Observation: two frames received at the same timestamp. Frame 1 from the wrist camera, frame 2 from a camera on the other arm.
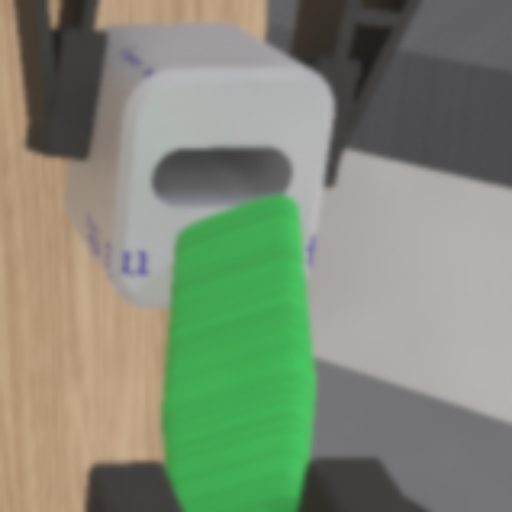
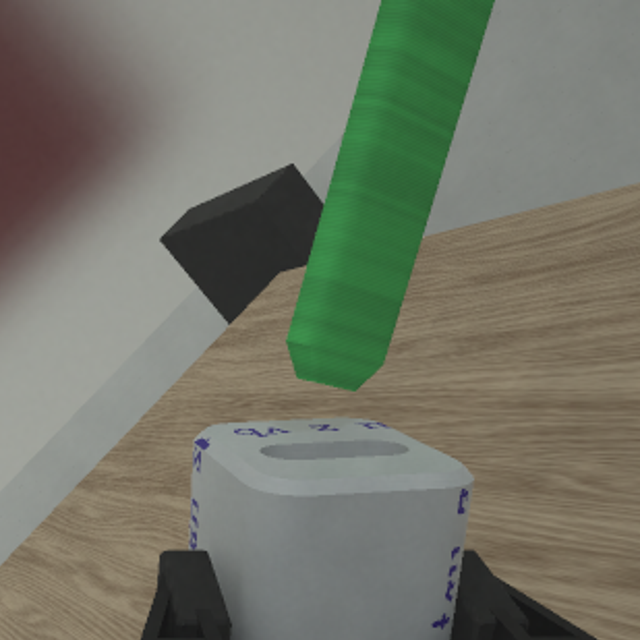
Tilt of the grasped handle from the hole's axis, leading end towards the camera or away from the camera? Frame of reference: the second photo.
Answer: towards
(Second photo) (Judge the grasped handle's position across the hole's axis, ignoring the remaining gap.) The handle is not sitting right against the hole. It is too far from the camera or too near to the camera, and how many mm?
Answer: Too far from the camera, by 3 mm.
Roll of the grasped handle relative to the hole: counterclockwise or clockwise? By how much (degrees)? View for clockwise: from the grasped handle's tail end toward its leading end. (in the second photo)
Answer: counterclockwise, 25 deg
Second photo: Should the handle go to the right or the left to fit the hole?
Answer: It should go to the right.
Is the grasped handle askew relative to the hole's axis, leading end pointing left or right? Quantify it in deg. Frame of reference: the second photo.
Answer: left, 11 deg
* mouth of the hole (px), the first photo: [222, 177]
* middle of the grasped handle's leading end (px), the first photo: [236, 217]
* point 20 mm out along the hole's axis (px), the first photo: [264, 216]
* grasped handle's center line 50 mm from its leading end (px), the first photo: [236, 380]
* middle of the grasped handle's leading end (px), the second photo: [326, 385]
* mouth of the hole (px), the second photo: [334, 449]
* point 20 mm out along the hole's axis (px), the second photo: [350, 285]
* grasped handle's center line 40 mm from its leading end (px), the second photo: [426, 44]
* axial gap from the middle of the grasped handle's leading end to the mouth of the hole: 0.8 cm
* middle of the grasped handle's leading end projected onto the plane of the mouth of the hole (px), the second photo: [320, 443]
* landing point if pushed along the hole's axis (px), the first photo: [221, 203]
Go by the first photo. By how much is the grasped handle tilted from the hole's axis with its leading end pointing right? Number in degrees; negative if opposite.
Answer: 14
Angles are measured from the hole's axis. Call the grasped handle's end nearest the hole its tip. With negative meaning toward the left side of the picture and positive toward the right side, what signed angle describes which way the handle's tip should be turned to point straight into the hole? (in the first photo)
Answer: -14°
